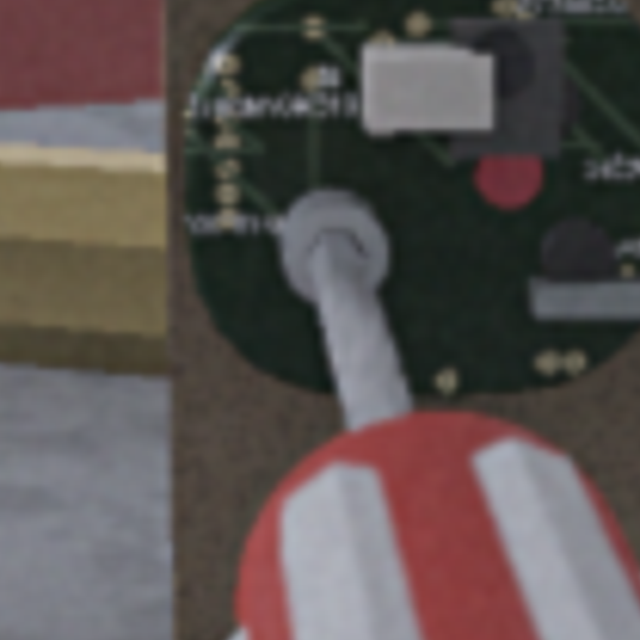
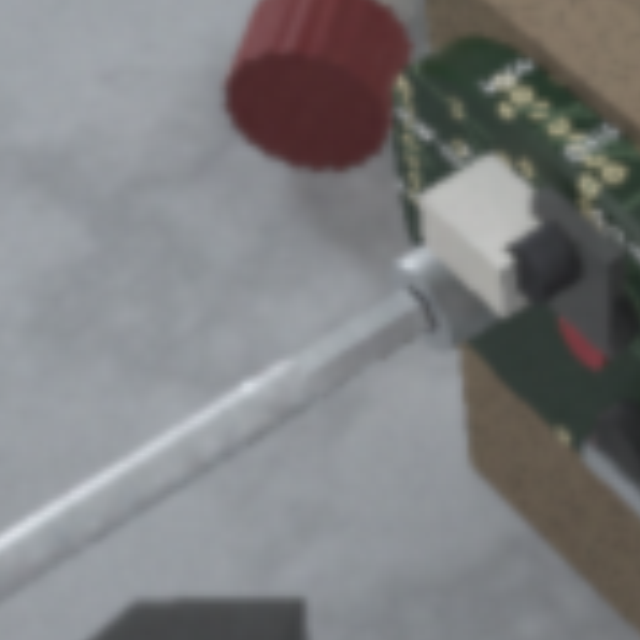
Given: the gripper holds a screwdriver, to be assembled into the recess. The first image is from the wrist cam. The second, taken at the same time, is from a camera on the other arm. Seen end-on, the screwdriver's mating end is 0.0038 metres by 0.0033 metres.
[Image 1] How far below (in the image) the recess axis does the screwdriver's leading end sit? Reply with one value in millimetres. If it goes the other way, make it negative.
0.0
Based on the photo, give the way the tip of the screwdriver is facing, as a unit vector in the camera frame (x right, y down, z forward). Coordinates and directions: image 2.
[0.75, -0.47, 0.46]
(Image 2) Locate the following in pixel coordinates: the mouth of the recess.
(419, 308)
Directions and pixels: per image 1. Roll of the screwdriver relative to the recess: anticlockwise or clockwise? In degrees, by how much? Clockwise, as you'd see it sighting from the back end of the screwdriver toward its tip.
Unclear from this view: probably between 22 degrees clockwise and 6 degrees anticlockwise. I'd look again from closer, or from another side.
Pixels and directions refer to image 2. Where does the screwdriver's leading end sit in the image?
(416, 308)
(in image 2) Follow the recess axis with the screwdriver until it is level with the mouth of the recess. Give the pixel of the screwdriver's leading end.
(418, 307)
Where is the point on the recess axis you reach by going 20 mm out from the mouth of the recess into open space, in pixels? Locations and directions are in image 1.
(357, 324)
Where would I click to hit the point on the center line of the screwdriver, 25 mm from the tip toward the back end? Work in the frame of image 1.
(359, 344)
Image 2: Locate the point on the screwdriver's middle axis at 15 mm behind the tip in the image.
(237, 420)
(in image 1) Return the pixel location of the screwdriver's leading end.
(334, 256)
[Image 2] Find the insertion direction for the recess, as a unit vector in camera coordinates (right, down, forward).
[0.75, -0.48, 0.47]
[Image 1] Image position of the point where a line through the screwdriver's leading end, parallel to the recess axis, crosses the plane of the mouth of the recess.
(334, 255)
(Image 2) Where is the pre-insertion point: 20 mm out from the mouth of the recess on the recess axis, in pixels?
(178, 460)
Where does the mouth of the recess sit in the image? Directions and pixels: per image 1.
(336, 255)
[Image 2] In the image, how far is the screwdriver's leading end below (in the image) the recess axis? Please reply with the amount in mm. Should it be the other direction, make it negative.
-0.1
